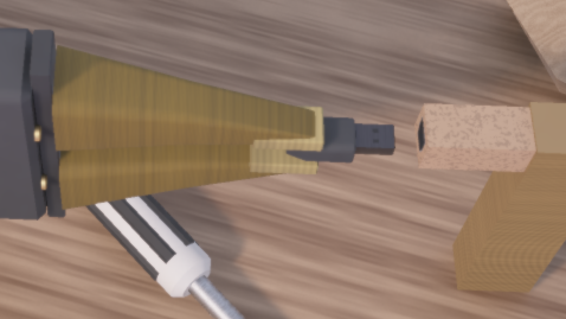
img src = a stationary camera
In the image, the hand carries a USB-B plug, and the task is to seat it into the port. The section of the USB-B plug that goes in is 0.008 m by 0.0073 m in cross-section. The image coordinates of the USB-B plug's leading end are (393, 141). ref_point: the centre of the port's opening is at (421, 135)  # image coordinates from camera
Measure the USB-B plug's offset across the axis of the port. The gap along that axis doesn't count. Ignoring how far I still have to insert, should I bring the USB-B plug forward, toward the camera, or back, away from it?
I should bring it forward.

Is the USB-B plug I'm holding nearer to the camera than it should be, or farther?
It's farther than it should be.

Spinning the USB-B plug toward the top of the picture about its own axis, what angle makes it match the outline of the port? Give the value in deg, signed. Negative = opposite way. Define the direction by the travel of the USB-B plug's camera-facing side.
1
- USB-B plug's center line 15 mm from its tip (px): (343, 140)
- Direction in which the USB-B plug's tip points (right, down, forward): [1.00, 0.03, -0.07]
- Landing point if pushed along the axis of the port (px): (418, 142)
